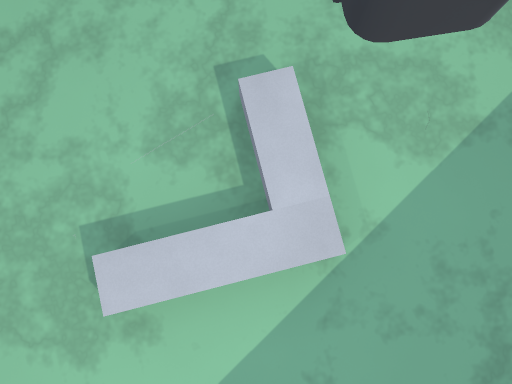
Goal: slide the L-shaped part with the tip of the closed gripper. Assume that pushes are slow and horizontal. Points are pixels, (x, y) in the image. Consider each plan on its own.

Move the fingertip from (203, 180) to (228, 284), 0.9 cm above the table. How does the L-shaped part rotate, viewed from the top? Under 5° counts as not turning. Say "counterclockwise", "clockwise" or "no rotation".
counterclockwise

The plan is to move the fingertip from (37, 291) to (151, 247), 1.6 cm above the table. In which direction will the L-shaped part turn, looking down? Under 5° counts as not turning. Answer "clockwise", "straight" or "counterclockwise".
straight

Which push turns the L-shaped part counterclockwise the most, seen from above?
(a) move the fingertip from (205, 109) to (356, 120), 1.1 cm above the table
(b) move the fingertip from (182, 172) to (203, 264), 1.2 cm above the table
(b)

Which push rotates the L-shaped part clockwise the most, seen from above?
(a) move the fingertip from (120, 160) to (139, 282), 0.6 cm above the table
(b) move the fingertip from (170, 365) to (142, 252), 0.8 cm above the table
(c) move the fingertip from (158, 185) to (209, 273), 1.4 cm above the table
(b)
